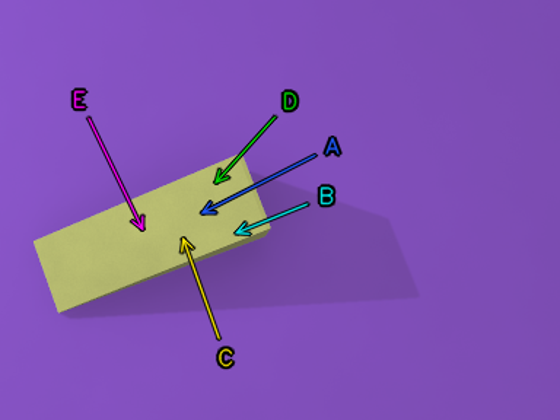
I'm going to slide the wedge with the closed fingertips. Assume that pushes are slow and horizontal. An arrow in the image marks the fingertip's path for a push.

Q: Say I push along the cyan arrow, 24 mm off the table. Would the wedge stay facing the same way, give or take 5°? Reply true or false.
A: false

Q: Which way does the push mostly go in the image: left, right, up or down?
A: left

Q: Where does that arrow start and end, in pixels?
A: From (307, 204) to (236, 232)
